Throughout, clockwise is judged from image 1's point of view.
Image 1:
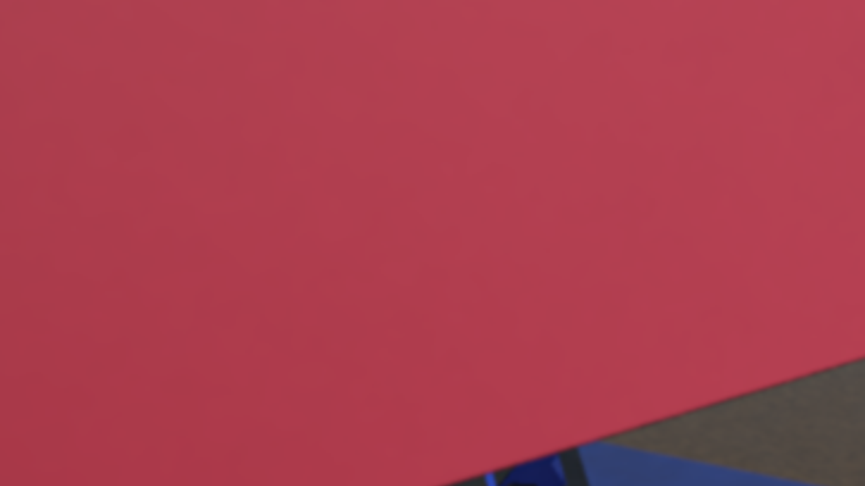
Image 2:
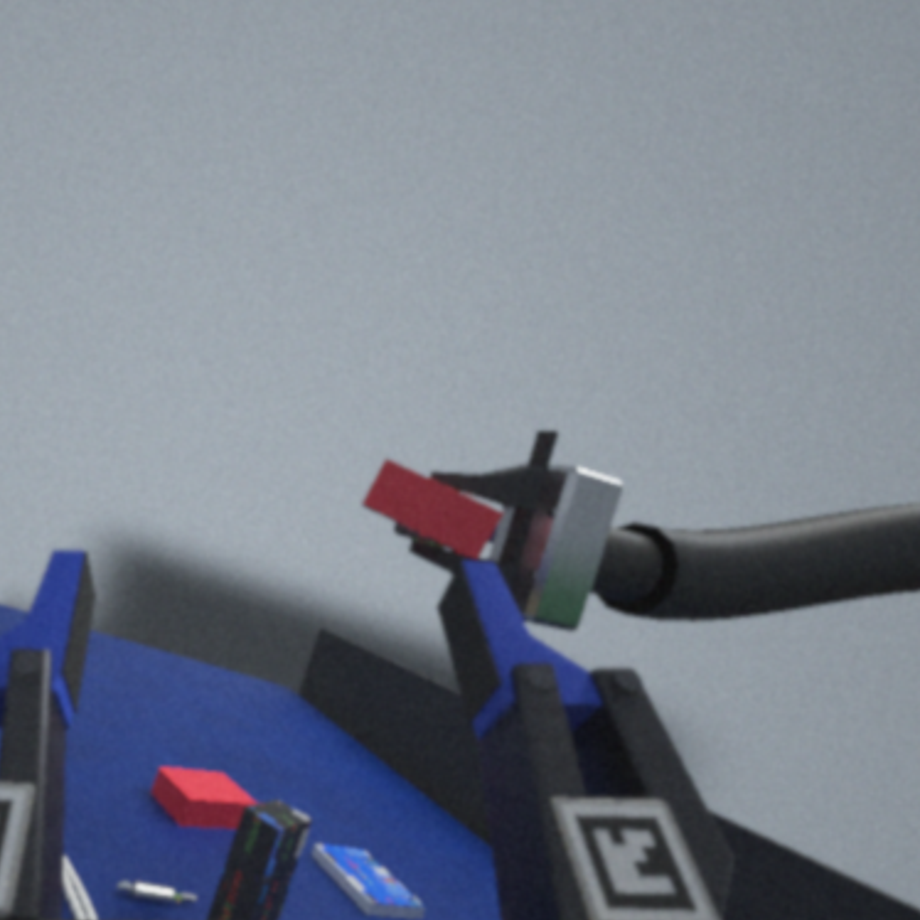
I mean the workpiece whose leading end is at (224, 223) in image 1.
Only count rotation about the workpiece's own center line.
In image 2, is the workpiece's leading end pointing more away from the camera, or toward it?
Toward
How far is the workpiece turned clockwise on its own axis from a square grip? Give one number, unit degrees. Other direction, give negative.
-12
